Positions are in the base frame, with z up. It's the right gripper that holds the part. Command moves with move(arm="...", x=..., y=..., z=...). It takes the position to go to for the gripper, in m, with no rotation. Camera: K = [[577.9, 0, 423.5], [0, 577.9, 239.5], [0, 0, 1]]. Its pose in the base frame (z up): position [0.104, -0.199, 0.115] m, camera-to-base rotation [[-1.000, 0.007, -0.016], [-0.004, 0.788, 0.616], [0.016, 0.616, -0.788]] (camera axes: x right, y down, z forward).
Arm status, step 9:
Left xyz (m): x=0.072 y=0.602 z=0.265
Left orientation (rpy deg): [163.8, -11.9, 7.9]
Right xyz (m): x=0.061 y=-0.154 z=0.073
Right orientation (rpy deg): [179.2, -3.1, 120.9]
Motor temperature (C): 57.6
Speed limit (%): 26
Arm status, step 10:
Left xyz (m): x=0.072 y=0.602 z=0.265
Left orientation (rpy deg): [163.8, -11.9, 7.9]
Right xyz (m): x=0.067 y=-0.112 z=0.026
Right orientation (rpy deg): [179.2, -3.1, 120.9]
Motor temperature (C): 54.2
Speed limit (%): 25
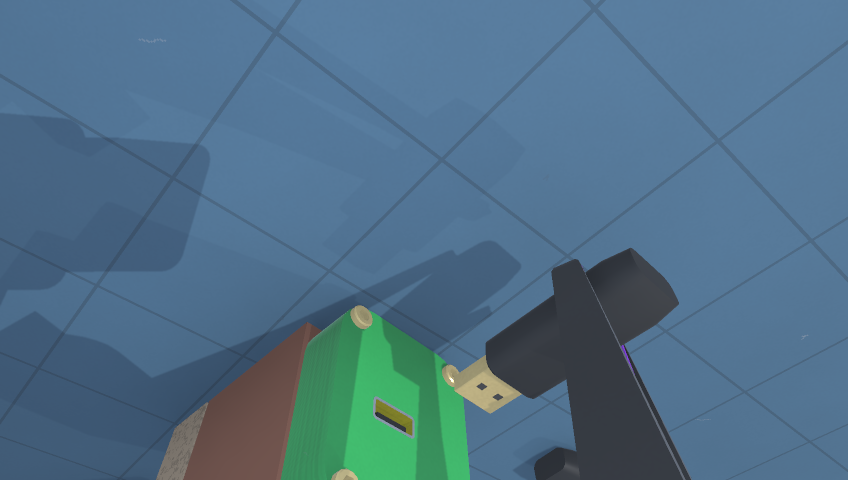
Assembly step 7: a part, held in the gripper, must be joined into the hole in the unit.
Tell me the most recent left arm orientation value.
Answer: [163.8, -11.9, 7.9]
